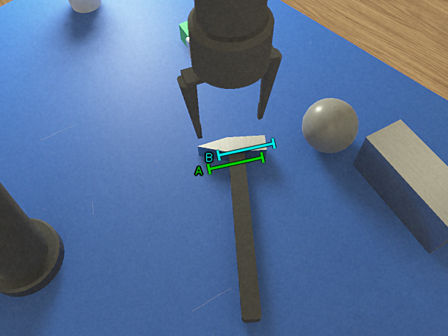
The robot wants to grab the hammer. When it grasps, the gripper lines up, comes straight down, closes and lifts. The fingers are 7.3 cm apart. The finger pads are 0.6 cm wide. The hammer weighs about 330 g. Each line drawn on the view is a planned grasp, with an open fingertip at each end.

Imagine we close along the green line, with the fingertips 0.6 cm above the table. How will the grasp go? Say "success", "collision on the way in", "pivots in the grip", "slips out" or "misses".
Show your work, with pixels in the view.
Open fingertips: (209, 169) and (262, 157)
Way in: a finger hits the hammer at (262, 148).
Answer: collision on the way in
